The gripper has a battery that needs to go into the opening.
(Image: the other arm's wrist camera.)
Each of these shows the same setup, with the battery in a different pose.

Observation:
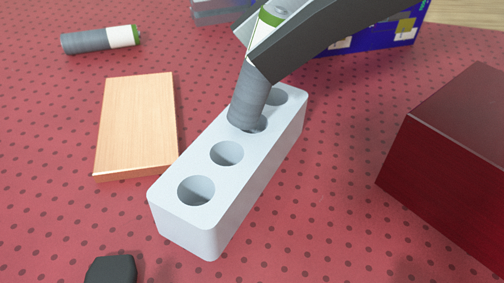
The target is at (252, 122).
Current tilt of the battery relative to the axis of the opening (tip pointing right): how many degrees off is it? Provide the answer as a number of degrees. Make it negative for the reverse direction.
-16
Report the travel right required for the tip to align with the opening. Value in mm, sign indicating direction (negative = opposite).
4.9
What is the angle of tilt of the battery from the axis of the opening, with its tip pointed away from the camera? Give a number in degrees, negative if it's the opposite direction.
-8
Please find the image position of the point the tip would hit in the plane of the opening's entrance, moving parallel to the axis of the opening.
(241, 128)
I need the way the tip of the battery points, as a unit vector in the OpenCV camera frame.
[-0.30, 0.75, 0.59]

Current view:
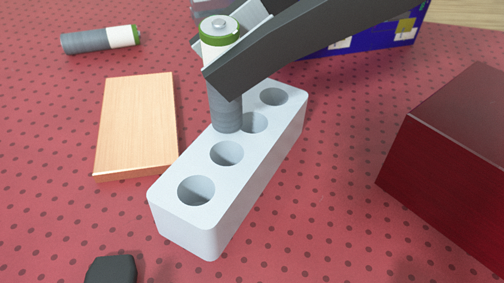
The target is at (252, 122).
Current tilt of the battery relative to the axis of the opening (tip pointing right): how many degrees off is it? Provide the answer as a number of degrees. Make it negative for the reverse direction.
2
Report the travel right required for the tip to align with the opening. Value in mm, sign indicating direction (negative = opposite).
11.6
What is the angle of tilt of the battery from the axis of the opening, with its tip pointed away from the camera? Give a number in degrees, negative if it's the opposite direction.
4
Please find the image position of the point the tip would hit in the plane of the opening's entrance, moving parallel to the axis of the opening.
(227, 124)
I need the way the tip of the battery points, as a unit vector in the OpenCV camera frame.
[0.00, 0.63, 0.78]

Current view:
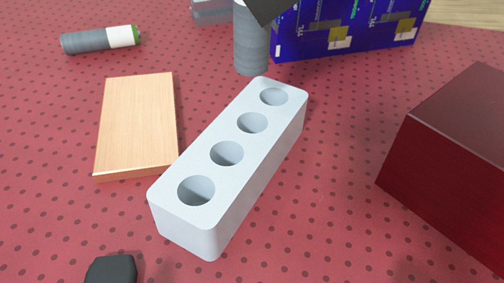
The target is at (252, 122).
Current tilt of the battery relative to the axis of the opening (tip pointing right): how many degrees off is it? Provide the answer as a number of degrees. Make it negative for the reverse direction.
0
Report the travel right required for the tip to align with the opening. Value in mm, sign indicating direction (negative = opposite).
1.4
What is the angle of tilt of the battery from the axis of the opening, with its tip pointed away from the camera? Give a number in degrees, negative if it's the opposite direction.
2
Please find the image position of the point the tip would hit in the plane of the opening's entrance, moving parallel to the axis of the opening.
(249, 115)
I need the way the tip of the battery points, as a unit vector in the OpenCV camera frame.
[-0.03, 0.66, 0.75]

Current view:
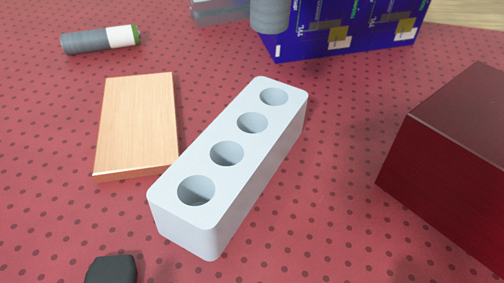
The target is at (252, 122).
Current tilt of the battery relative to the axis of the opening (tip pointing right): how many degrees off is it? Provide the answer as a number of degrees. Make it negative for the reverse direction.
0
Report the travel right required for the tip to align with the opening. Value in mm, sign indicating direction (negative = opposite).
-4.8
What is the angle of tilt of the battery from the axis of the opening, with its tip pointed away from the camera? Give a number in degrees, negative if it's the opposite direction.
0
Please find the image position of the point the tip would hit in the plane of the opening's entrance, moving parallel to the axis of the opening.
(262, 119)
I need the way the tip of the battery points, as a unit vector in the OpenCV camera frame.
[-0.03, 0.69, 0.72]

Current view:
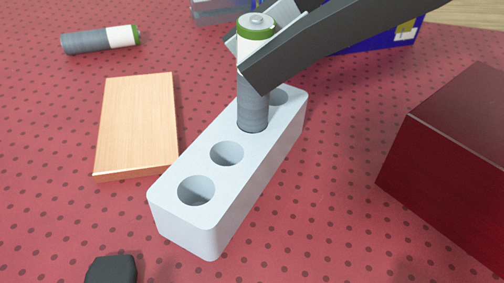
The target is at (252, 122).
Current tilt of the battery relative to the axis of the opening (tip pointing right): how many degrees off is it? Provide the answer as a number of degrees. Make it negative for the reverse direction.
0
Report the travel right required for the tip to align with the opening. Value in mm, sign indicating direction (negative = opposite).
0.0
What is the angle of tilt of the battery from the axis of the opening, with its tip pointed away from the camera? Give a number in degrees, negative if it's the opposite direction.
0
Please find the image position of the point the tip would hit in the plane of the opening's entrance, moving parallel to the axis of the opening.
(252, 122)
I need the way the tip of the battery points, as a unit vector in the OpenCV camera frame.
[-0.03, 0.69, 0.72]

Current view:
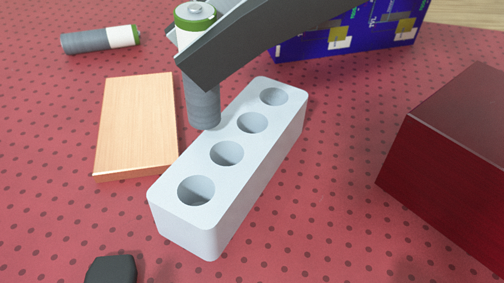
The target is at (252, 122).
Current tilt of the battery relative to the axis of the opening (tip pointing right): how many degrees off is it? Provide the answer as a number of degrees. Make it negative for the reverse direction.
0
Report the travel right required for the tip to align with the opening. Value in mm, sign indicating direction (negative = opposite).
21.4
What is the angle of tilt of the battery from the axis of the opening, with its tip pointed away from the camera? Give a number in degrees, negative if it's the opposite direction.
1
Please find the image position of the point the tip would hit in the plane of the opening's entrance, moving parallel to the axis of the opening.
(205, 130)
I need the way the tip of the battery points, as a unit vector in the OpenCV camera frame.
[-0.04, 0.67, 0.74]

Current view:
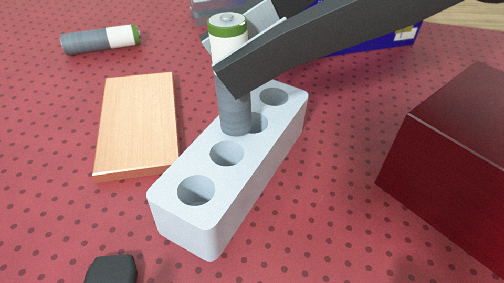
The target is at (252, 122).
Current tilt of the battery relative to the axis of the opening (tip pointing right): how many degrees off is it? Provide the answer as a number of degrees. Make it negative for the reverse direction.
4
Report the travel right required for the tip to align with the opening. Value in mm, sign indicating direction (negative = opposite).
7.3
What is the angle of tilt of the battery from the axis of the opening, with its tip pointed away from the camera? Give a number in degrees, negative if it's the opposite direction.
-5
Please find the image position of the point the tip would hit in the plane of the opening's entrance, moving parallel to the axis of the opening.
(236, 128)
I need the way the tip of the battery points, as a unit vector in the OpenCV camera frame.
[0.04, 0.75, 0.67]
